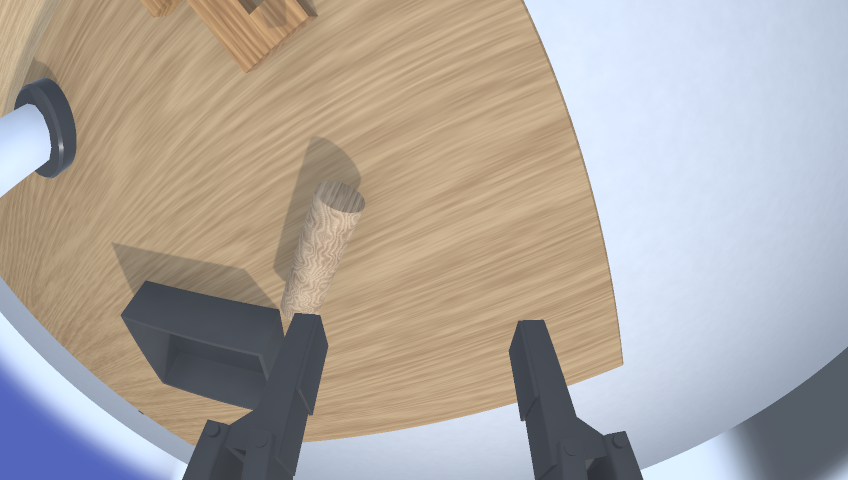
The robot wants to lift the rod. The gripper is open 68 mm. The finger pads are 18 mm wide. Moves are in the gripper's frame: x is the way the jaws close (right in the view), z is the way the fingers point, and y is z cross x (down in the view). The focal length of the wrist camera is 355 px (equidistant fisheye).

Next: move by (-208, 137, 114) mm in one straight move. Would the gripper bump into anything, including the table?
Yes

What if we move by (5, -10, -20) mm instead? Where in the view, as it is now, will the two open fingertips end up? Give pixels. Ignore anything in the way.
(323, 359) and (546, 363)

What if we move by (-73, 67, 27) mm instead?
(237, 357) and (347, 370)

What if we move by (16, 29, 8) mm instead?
(375, 360) and (530, 361)

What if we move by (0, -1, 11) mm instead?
(330, 306) and (508, 311)

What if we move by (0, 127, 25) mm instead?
(366, 419) and (467, 422)

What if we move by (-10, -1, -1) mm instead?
(298, 329) and (487, 337)
